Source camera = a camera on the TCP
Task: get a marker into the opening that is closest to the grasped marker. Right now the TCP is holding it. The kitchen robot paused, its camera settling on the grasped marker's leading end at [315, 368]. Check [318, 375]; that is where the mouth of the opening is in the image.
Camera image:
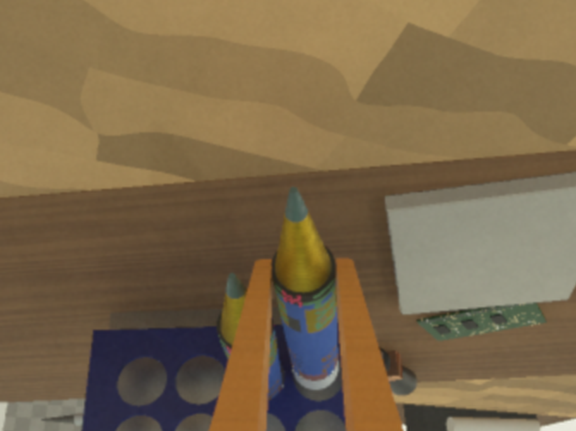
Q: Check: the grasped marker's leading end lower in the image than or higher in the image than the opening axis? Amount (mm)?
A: higher, 1.9 mm

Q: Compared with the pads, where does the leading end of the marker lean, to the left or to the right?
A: right

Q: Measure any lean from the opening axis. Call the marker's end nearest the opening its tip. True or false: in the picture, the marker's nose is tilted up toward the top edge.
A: False

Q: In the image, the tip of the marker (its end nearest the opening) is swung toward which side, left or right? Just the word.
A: right

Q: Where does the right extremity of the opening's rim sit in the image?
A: [344, 374]

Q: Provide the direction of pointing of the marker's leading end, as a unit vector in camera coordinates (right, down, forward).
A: [0.08, 0.46, 0.88]

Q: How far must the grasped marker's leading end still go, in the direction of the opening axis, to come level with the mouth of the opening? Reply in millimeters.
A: Can't tell exactly when looking along the axis: probably 0 to 25 mm. A side view would settle it.

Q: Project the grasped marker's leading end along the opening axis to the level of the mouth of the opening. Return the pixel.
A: [315, 370]

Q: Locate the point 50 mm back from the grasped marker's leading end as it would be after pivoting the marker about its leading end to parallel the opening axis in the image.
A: [317, 327]

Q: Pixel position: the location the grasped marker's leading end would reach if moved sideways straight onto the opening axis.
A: [318, 373]

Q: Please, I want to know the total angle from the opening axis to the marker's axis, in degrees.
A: 4°
